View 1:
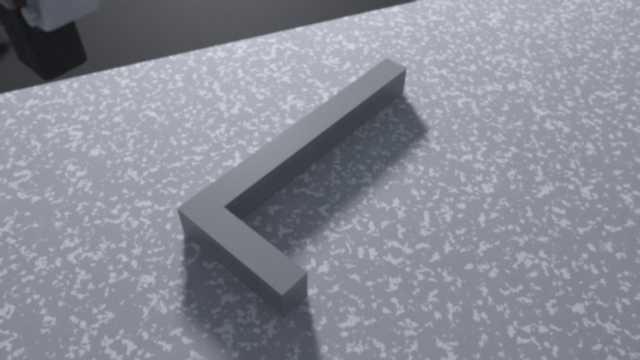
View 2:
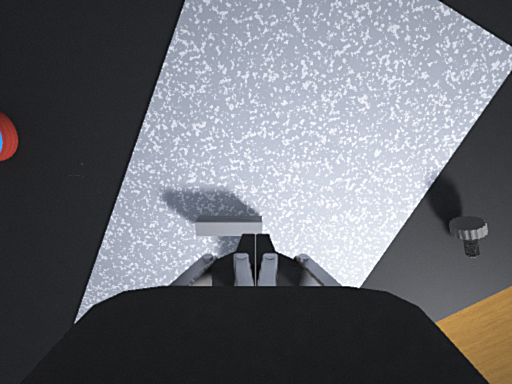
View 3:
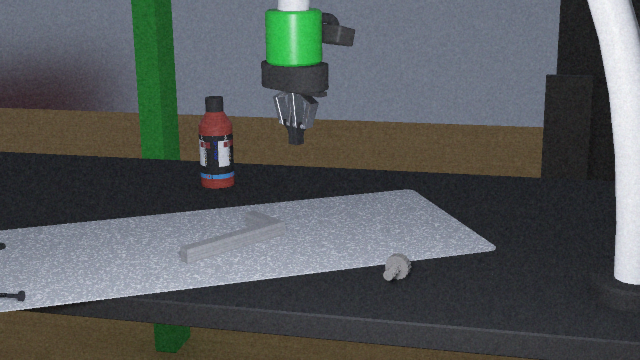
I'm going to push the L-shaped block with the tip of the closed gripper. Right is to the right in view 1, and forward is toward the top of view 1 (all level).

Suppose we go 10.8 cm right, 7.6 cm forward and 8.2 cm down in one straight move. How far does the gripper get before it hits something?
All the way
